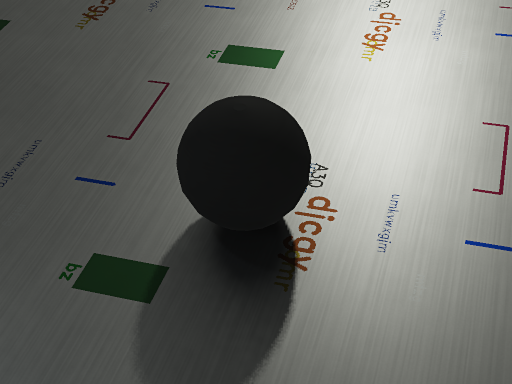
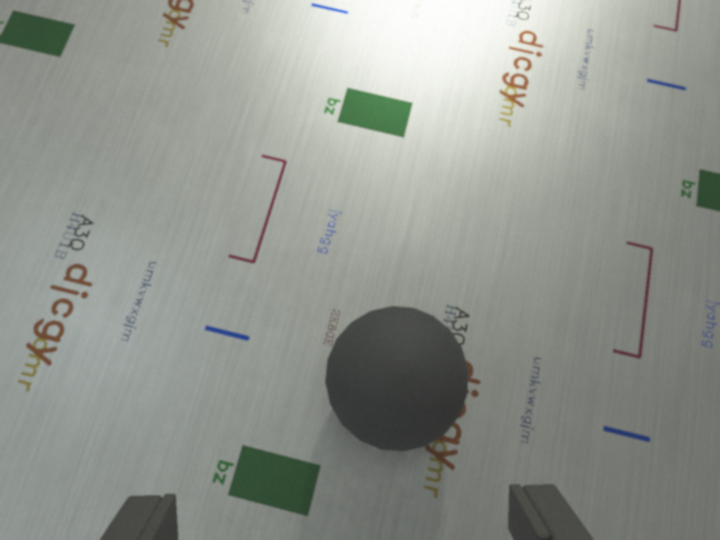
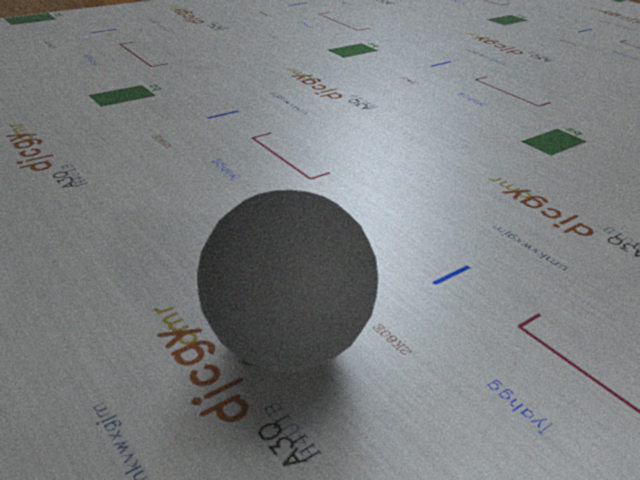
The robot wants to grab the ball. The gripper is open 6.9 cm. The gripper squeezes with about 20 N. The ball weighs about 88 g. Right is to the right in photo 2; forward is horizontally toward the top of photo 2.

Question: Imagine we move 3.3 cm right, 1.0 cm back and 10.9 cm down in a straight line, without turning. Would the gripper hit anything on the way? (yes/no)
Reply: no
